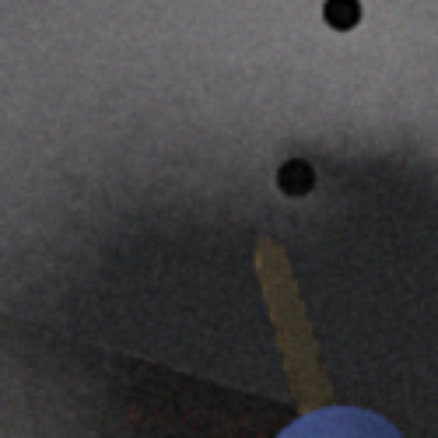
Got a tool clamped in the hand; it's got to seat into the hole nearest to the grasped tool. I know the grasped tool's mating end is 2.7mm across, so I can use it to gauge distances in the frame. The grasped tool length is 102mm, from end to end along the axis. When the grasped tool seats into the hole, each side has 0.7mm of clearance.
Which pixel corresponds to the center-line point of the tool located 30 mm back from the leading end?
x=314, y=399

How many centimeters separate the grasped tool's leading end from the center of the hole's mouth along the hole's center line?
Can't tell exactly from nearly end-on: probably 2.3 to 4.3 cm. A look from the side would help.

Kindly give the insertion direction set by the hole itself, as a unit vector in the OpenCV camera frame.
[0.21, -0.21, 0.96]

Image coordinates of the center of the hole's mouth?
x=295, y=178

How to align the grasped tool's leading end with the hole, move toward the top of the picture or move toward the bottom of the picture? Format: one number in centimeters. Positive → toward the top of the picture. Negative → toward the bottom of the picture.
-0.1

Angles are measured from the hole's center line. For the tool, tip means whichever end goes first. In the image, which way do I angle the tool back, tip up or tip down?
Tip down

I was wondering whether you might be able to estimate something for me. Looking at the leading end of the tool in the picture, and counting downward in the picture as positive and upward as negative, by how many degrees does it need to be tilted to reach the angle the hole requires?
+10°

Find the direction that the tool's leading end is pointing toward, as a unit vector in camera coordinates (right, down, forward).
[-0.05, -0.37, 0.93]

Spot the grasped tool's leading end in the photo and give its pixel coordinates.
x=264, y=238

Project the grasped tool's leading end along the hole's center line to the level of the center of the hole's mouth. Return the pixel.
x=303, y=172
